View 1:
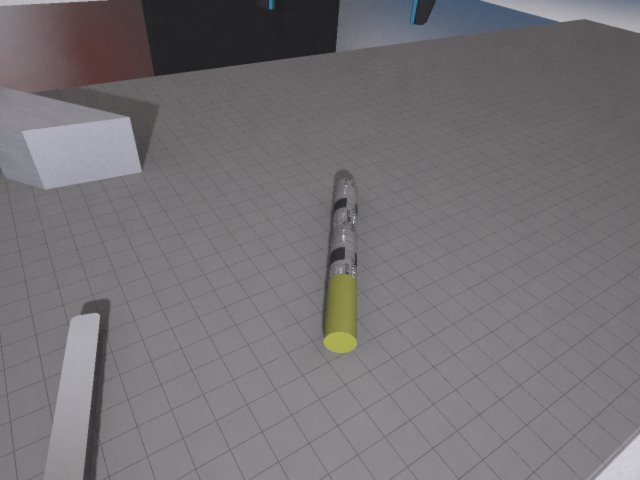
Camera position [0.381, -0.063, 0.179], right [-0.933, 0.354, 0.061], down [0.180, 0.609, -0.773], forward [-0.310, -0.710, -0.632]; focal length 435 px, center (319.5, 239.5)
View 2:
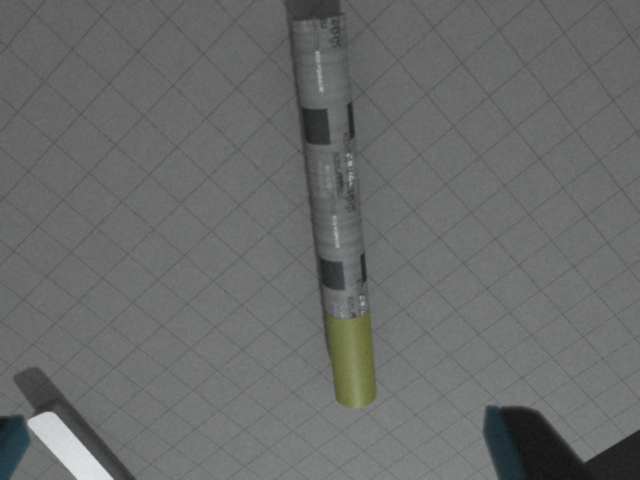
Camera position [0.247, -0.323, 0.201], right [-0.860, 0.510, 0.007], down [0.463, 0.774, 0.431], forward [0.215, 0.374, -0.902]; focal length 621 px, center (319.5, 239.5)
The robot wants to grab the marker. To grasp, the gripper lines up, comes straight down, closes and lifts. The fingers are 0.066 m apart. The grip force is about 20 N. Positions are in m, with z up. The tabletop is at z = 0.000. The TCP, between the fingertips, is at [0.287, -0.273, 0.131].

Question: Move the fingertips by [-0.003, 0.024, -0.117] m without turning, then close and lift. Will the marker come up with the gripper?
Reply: No

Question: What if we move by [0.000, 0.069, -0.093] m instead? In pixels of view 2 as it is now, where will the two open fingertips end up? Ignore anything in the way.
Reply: [296, 366] and [501, 362]
